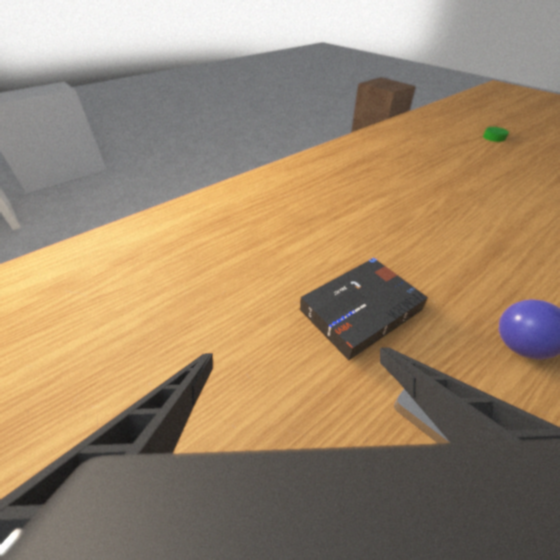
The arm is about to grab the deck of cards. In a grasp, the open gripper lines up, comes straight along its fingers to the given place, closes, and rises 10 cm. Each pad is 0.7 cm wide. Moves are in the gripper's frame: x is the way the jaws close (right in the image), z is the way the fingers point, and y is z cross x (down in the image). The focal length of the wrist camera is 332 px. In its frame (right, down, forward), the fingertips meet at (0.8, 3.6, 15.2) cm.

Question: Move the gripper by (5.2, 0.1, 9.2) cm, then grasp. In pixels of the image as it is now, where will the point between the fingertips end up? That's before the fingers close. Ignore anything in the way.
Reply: (358, 317)

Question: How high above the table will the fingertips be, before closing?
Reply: 2.9 cm

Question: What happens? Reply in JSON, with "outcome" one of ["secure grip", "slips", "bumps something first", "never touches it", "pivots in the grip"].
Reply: {"outcome": "never touches it"}

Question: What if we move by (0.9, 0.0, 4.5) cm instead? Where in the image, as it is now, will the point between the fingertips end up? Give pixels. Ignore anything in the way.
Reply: (305, 333)

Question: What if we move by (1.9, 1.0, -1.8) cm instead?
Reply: (348, 393)

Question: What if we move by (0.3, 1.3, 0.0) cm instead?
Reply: (303, 385)

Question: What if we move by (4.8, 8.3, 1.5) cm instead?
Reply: (388, 500)
